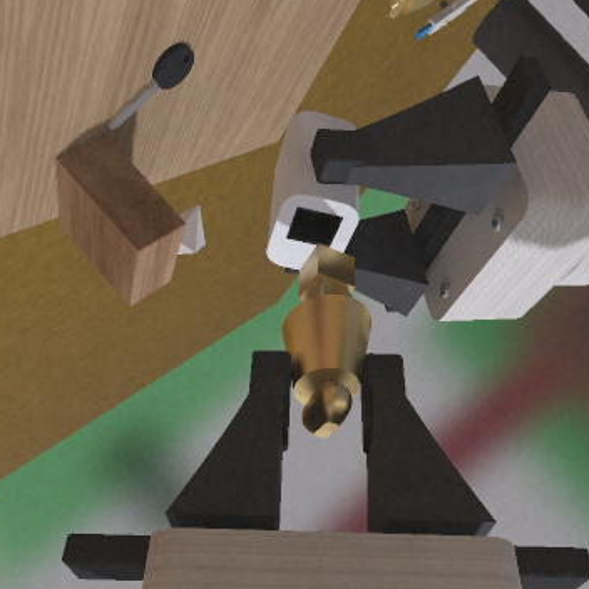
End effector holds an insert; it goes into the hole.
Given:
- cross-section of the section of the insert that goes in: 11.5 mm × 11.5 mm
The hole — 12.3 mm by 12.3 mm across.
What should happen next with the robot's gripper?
Swing the insert's tail end 7° further from the camera, pivoting on its tip. Twist it 12° anticlockwise, as seen from its tail end. Shift the insert 4.0 mm to the left and 2.5 mm nearer to the camera. Then push it straight in.
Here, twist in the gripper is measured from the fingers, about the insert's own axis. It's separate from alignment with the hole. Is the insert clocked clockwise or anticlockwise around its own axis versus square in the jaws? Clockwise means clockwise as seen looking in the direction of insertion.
Clockwise
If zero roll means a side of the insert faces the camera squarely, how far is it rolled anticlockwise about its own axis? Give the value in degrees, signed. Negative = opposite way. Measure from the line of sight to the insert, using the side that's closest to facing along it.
-29
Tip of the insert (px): [326, 262]
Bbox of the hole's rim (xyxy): [288, 208, 340, 246]
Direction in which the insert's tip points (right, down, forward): [0.02, -0.82, 0.57]
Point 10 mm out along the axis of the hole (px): [312, 255]
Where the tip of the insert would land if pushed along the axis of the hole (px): [327, 234]
